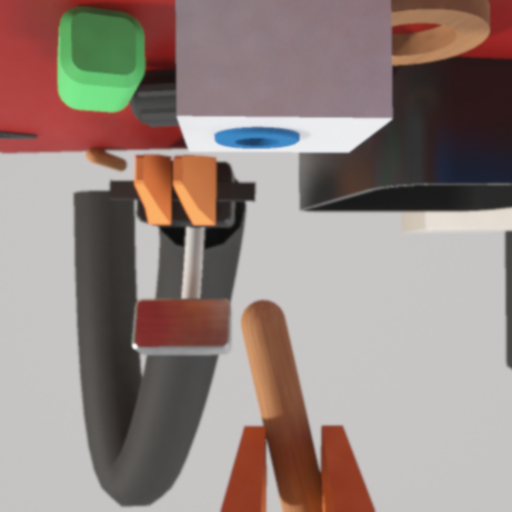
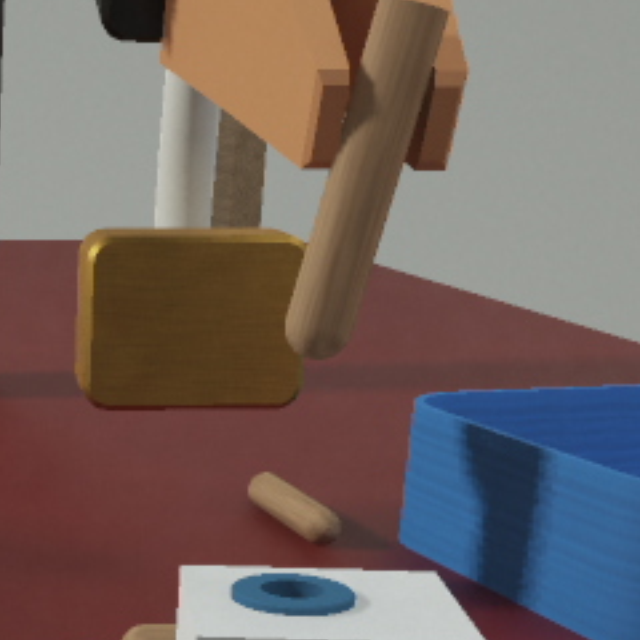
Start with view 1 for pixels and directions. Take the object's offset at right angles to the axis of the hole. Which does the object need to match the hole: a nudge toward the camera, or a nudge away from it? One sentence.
It needs a nudge away from the camera.
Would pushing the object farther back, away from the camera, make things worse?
No
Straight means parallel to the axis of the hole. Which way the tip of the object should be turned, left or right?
It should be turned to the right.
